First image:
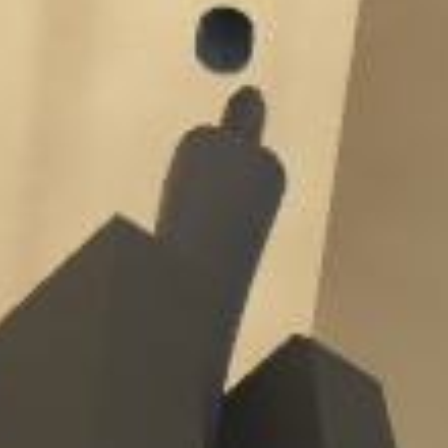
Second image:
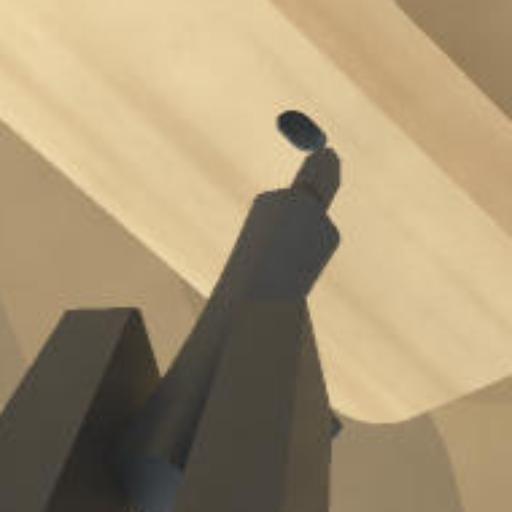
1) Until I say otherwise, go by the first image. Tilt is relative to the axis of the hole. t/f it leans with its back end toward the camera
true
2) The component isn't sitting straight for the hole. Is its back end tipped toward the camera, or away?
Toward
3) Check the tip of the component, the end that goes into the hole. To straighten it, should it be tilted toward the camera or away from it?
Toward the camera
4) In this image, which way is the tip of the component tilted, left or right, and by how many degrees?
Right, 6.4 degrees
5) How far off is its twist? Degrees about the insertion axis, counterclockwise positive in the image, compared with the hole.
-11.7
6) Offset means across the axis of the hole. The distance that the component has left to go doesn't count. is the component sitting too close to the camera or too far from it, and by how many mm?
too far from the camera, 2.5 mm
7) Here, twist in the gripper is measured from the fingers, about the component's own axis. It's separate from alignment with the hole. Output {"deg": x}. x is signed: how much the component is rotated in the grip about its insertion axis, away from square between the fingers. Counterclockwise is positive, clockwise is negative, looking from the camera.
{"deg": 22.9}
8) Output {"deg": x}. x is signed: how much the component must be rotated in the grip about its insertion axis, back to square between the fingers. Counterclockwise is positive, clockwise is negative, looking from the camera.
{"deg": -22.9}
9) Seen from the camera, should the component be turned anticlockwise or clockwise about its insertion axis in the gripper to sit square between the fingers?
Clockwise
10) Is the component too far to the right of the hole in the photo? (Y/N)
Y
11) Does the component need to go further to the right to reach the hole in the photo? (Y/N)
N
